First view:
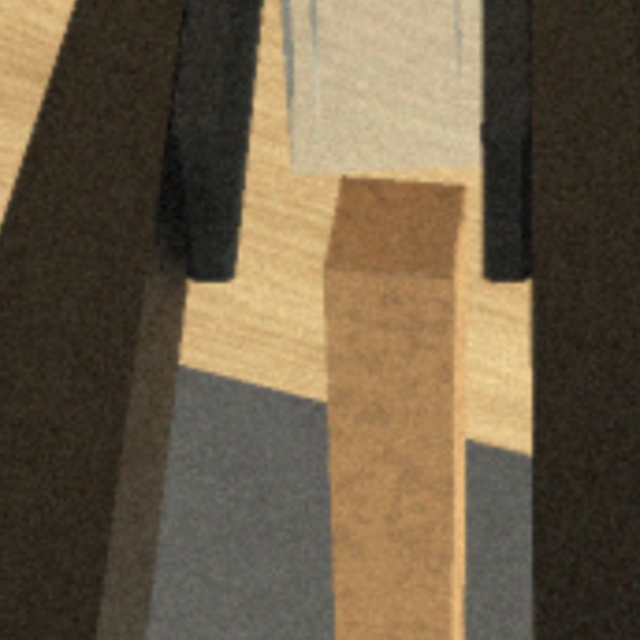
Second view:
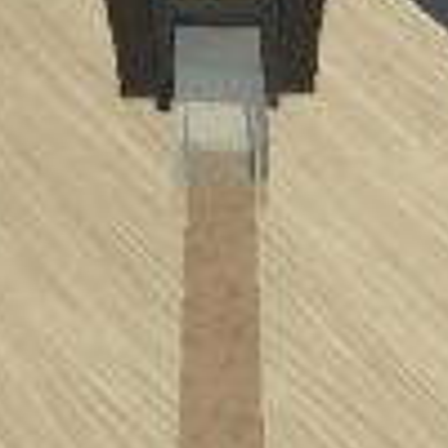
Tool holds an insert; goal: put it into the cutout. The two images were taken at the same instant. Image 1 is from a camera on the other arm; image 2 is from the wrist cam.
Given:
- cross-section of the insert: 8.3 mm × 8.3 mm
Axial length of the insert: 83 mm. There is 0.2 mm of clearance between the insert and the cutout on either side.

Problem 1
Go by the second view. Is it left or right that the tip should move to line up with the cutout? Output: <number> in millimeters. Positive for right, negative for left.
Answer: 0
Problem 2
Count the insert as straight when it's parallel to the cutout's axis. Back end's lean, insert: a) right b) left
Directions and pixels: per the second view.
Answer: b
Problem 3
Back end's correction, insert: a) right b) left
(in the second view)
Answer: a
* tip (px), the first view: [397, 224]
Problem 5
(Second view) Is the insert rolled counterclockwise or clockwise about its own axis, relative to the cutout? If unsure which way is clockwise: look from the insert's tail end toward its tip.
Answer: counterclockwise
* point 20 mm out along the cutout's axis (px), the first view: [399, 339]
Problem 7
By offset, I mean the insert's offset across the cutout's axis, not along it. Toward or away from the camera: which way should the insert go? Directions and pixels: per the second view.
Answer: Away from the camera
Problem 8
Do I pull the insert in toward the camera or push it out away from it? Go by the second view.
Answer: Push it out away from the camera, 1 mm.
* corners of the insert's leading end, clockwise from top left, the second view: [186, 185], [254, 179], [261, 232], [194, 237]
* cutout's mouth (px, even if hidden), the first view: [389, 105]
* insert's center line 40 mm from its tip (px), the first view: [401, 616]
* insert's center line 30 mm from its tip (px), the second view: [224, 392]
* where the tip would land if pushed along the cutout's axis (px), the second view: [222, 170]
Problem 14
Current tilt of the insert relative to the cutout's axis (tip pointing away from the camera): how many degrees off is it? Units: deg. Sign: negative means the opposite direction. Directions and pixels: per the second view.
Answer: -3
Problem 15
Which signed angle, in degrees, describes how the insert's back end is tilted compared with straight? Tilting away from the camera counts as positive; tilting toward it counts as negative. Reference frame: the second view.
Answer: +3°
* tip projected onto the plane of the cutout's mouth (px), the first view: [393, 120]
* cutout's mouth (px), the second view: [220, 179]
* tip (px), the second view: [224, 209]
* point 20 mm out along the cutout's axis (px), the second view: [224, 278]
